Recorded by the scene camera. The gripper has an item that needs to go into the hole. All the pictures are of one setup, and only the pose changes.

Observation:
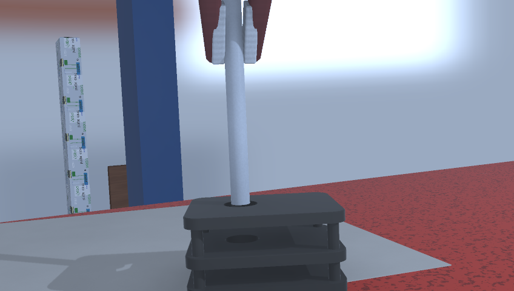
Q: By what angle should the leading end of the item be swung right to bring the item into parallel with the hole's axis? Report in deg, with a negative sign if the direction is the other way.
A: 0

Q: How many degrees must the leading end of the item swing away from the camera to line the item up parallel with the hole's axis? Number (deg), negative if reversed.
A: 0
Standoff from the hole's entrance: 0.2 mm

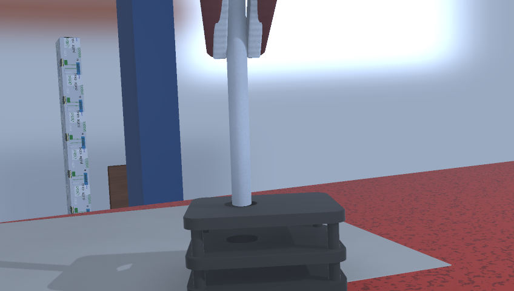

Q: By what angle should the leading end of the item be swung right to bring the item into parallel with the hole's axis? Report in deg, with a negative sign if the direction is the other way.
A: 1

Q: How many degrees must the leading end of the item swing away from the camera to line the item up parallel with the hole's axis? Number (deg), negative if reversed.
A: -7
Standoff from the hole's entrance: 1.4 mm

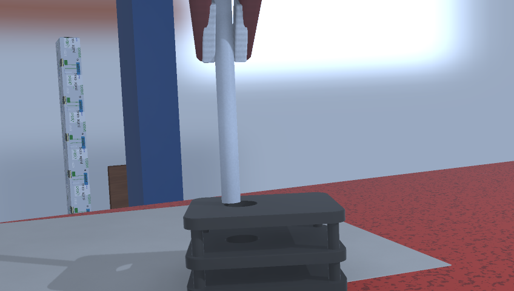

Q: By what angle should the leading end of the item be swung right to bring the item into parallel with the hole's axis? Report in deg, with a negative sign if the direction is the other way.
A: 0

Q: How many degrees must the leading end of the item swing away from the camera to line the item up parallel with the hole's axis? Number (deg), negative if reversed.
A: 0
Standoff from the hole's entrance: 1.0 mm

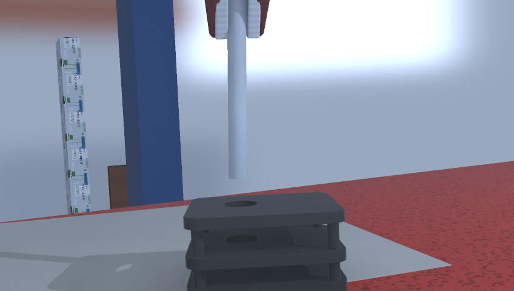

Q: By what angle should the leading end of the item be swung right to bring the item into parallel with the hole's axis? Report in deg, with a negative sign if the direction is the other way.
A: 2

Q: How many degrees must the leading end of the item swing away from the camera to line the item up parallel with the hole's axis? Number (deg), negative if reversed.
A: -2
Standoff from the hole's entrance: 11.5 mm
